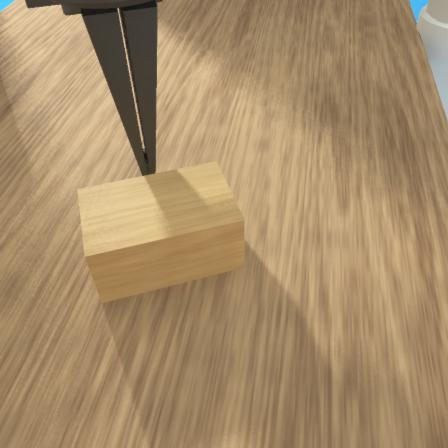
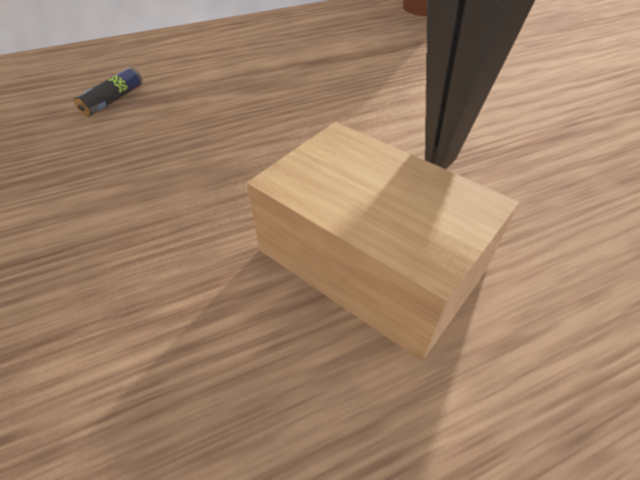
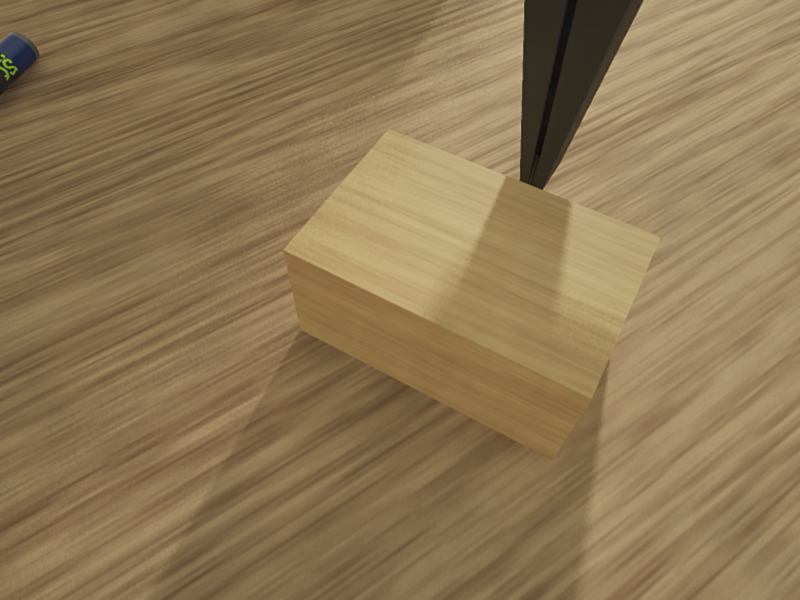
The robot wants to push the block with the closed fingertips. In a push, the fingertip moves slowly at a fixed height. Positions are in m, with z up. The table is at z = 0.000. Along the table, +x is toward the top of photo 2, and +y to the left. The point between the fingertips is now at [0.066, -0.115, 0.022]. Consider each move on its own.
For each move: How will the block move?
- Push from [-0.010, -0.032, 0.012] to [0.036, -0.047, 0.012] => It slides, and turns clockwise by about 30° (seen from above).
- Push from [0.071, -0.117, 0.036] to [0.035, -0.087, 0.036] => It slides along with almost no turn.
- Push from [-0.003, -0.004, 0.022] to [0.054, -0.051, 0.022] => It slides, and turns clockwise by about 35° (seen from above).
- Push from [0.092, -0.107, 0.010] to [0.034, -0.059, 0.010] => It slides, and turns counterclockwise by about 35° (seen from above).
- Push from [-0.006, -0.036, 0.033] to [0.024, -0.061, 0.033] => It slides, and turns clockwise by about 15° (seen from above).
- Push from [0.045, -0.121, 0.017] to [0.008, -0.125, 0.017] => It slides, and turns clockwise by about 20° (seen from above).
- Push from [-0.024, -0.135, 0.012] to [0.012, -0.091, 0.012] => It slides along with almost no turn.
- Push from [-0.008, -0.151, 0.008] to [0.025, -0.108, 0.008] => It slides, and turns counterclockwise by about 5° (seen from above).
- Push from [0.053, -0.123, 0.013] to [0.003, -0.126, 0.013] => It slides, and turns clockwise by about 25° (seen from above).
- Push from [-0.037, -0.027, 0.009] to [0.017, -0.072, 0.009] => It slides along with almost no turn.
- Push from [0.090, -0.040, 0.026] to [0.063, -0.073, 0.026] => It slides, and turns clockwise by about 10° (seen from above).
